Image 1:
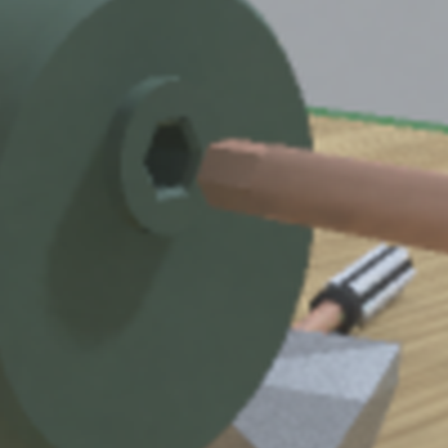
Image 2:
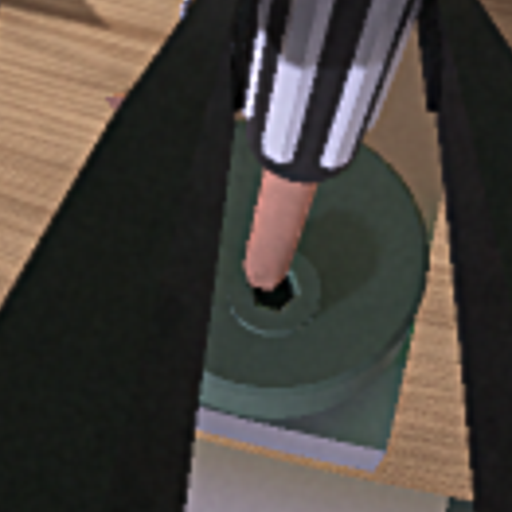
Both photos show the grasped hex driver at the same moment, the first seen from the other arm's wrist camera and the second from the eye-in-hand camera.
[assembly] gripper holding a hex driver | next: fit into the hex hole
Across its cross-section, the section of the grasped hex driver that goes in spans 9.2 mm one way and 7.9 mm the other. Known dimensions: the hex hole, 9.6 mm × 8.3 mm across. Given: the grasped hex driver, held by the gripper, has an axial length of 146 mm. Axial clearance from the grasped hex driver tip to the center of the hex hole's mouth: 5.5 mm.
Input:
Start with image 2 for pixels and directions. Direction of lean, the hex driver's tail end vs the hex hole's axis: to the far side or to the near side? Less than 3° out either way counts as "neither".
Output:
neither

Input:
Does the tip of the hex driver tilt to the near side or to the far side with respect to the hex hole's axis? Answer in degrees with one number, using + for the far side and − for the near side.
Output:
1

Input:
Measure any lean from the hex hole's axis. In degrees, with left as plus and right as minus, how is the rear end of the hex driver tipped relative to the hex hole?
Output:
-5°

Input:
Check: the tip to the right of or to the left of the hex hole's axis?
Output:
left

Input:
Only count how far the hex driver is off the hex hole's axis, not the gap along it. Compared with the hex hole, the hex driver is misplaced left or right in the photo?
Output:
Left

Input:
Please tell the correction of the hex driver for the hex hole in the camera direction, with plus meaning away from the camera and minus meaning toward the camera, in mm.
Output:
-2 mm

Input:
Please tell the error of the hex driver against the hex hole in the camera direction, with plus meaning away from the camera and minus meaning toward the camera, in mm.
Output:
+2 mm

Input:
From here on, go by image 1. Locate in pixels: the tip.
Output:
[218, 172]

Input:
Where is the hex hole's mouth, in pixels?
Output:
[173, 158]

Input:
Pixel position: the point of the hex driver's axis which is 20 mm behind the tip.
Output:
[337, 193]

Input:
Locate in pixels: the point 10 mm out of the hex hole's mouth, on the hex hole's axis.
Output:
[234, 167]

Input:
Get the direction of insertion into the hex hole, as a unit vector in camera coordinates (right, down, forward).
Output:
[-0.80, -0.20, 0.56]

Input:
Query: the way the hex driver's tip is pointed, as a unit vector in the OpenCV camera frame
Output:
[-0.75, -0.21, 0.62]

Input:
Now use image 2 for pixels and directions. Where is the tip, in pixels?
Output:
[265, 271]

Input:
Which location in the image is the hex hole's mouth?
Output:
[274, 288]

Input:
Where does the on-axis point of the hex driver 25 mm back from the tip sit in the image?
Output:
[276, 231]

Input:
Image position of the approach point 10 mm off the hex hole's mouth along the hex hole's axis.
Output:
[274, 273]

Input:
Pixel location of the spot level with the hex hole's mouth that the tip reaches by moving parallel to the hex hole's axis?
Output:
[264, 279]

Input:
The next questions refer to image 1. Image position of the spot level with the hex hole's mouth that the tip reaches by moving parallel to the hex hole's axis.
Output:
[185, 167]

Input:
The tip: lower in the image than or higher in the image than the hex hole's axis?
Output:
lower
